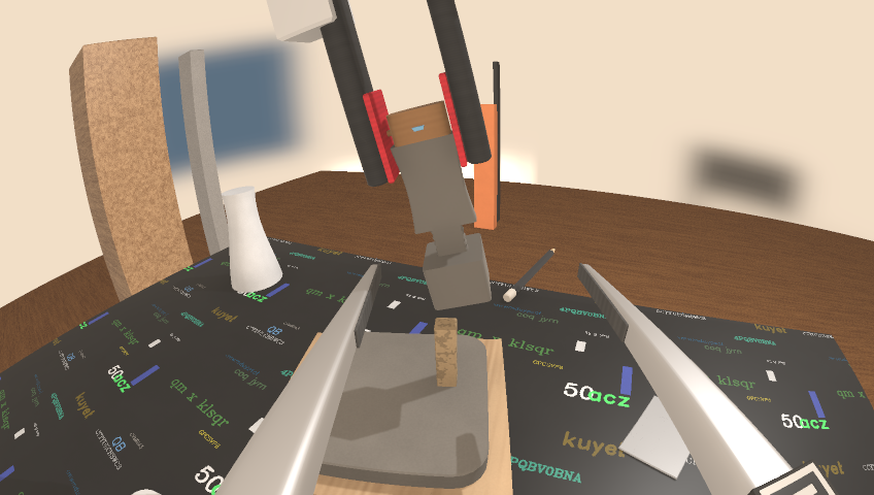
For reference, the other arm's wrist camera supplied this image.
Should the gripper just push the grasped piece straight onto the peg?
No. Tilt the grasped piece's top 12 degrees right and 4 degrees farther from the camera, pivoting on its bottom. Shift the grasped piece 6.5 mm left. Then guide it straight on.

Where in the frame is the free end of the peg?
(445, 323)

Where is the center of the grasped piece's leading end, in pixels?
(463, 290)

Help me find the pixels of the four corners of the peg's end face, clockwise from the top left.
(435, 317), (456, 318), (456, 330), (433, 329)

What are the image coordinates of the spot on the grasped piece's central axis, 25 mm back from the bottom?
(446, 227)

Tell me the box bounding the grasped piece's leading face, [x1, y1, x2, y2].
[434, 271, 491, 311]

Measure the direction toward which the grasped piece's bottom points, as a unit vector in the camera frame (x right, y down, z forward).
[0.24, 0.87, 0.44]

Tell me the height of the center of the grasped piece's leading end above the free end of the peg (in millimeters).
14.2

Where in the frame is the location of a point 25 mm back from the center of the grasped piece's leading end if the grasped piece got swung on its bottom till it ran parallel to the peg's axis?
(462, 223)

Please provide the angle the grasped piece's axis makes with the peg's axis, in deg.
13
